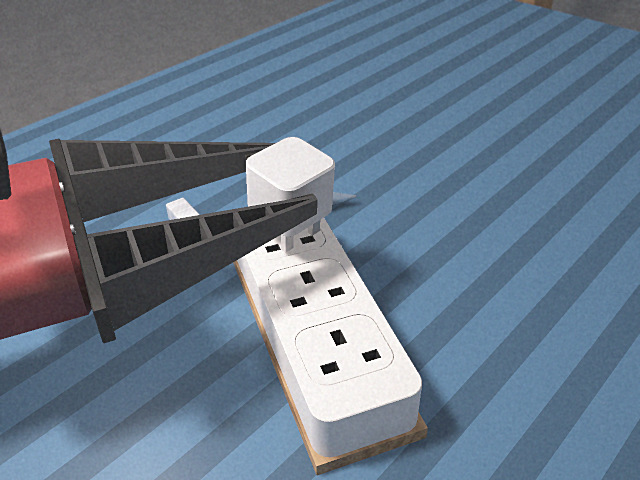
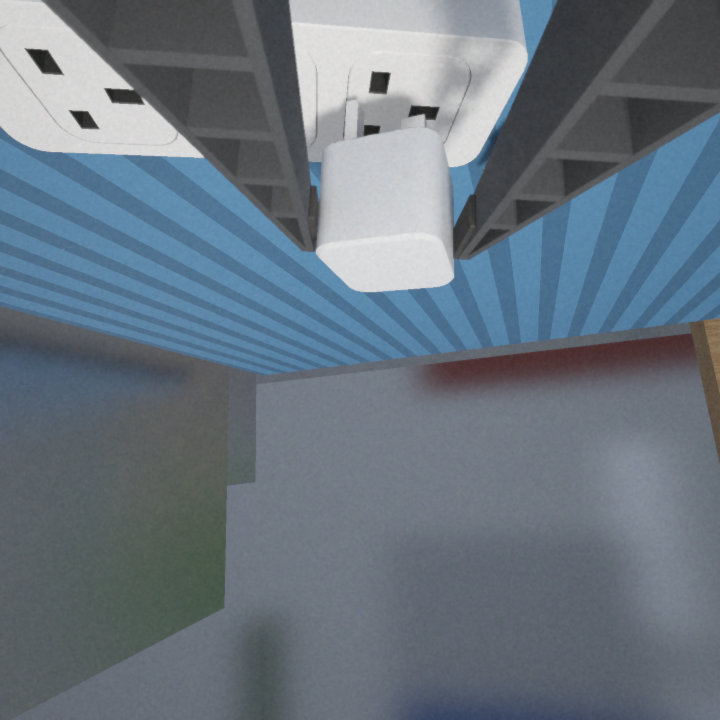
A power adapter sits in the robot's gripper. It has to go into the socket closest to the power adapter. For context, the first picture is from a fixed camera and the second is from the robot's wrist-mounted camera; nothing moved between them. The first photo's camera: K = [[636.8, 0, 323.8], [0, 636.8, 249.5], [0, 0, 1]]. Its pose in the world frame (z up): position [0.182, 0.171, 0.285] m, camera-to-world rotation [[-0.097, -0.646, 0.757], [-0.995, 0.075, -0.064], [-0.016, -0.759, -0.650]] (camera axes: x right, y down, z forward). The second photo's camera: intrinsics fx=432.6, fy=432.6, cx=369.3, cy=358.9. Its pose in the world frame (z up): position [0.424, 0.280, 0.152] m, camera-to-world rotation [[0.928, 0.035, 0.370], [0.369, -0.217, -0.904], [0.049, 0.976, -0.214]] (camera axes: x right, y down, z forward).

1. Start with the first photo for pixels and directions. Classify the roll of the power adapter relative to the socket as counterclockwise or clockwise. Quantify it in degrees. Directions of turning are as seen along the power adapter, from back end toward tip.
counterclockwise, 25 degrees
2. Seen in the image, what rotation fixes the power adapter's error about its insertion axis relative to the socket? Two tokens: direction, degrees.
clockwise 25
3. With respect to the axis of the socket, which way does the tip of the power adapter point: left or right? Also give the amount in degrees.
left, 3 degrees
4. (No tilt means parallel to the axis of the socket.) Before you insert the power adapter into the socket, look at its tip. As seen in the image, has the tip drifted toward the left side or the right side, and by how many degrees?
The left side, 3 degrees
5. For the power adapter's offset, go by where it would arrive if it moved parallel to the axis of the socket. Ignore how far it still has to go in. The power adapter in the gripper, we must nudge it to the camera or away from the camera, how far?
Away from the camera, 2.7 mm.
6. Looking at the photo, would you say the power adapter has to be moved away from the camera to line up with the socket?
Yes
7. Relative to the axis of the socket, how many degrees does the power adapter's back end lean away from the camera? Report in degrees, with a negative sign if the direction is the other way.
-4
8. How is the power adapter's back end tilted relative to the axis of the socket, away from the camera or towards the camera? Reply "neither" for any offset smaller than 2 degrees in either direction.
towards
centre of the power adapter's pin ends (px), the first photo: (289, 232)
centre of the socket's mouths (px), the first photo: (285, 234)
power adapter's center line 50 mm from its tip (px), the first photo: (290, 165)
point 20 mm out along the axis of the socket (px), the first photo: (283, 208)
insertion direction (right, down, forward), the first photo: [0.02, 0.76, 0.65]
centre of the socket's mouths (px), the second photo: (402, 111)
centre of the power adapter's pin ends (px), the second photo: (392, 123)
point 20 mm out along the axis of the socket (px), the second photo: (406, 163)
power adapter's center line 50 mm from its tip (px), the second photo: (388, 260)
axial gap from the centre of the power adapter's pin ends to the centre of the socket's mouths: 3.4 mm
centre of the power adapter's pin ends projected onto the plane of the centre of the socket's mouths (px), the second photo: (391, 115)
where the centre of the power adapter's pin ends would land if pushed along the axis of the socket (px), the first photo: (290, 237)
